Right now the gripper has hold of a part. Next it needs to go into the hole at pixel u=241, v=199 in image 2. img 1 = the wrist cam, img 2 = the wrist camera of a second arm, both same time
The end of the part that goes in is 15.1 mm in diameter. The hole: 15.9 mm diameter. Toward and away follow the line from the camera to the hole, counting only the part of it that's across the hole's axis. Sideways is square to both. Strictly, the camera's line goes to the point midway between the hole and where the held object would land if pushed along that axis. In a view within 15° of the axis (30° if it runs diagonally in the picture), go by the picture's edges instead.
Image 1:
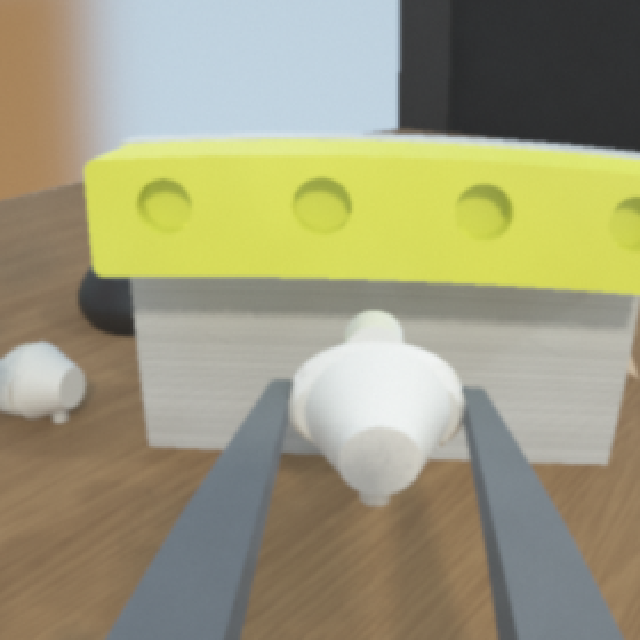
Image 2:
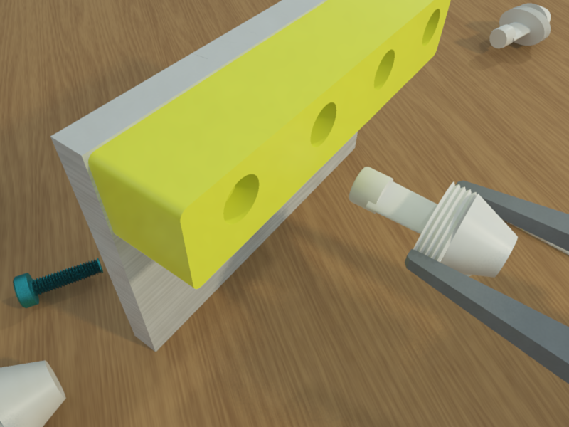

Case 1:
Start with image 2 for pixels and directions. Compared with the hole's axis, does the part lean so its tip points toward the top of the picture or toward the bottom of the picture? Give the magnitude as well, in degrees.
0°
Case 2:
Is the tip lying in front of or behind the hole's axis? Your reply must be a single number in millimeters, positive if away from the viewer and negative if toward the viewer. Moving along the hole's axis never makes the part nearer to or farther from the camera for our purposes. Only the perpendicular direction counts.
+62.1
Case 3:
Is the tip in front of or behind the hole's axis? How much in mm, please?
62.1 mm behind
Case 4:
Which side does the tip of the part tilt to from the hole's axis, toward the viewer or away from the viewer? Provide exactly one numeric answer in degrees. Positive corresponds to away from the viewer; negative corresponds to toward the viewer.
-3
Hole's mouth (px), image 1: (164, 206)
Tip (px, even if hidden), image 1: (373, 335)
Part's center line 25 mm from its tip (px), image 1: (376, 380)
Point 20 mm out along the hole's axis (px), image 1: (142, 224)
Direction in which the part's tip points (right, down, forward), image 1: [0.07, -0.51, 0.86]
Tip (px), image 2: (358, 183)
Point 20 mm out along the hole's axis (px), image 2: (300, 232)
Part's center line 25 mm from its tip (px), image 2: (416, 212)
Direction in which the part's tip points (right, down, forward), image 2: [-0.83, -0.46, 0.33]
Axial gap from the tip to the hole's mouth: 10.0 mm
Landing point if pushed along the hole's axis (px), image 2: (336, 172)
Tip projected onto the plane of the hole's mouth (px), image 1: (373, 322)
